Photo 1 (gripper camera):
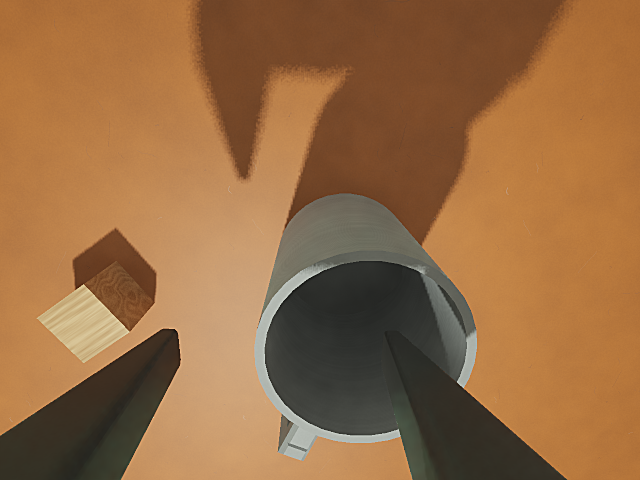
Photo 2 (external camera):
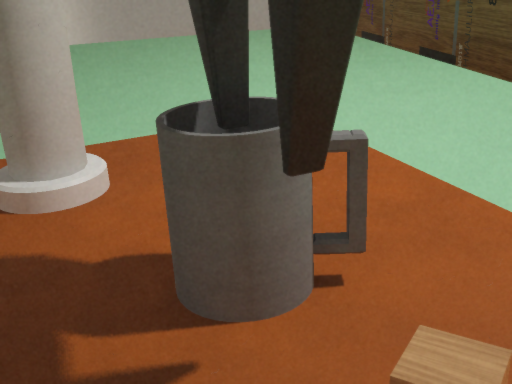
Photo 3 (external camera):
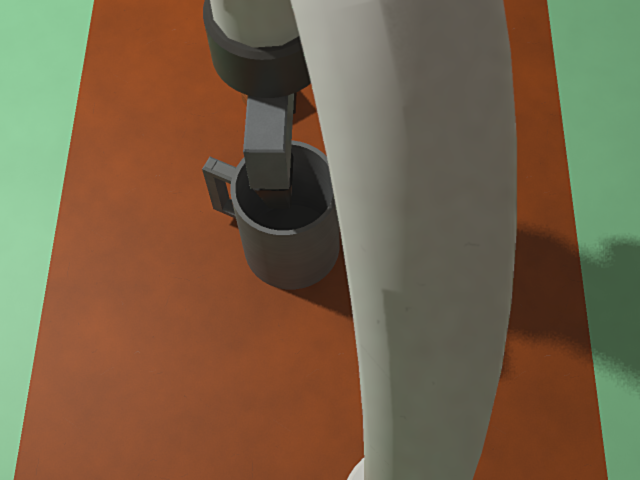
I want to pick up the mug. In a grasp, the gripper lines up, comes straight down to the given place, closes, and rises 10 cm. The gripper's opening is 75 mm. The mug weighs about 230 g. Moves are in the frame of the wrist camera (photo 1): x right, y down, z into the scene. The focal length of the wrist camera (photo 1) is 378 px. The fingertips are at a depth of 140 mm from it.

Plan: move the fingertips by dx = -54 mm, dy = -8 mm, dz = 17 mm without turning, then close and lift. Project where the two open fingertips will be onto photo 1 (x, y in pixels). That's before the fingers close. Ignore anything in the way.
(64, 314) and (246, 316)

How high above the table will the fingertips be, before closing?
67 mm

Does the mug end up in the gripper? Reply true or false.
false

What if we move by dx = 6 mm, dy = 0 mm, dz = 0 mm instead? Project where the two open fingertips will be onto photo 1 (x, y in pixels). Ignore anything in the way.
(195, 346) and (397, 348)

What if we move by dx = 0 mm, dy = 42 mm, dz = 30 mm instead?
(204, 421) and (371, 421)

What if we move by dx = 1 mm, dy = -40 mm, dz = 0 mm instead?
(182, 236) and (384, 239)

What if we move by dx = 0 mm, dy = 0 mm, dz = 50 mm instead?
(216, 318) and (365, 319)

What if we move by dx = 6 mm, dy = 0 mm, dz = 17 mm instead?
(207, 335) and (388, 336)

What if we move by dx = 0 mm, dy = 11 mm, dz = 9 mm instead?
(187, 367) and (378, 368)
